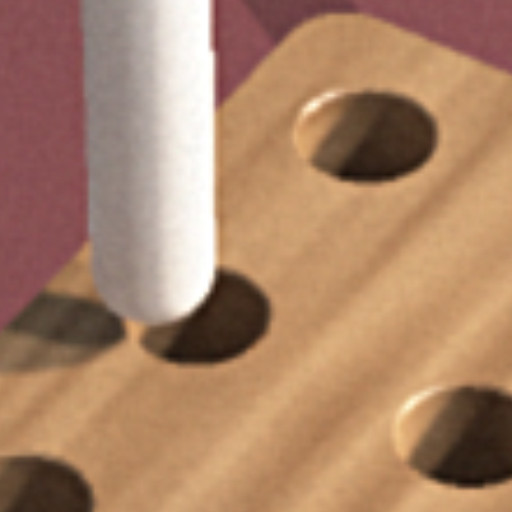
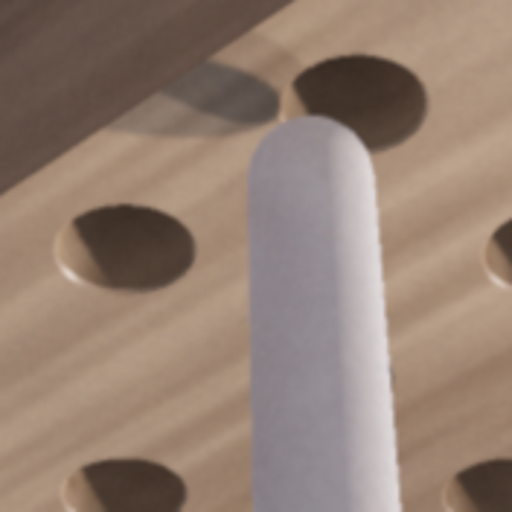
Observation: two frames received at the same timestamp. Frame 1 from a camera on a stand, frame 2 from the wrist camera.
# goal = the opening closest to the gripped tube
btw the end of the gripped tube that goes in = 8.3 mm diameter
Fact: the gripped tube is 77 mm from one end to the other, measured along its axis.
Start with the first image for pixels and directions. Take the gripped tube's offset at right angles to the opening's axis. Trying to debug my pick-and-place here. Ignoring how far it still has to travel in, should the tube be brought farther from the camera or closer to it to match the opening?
Farther
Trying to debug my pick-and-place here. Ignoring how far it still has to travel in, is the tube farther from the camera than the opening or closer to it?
Closer
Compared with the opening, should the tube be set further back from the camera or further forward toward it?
Further back
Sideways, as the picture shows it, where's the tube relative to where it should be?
Too far left
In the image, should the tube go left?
No
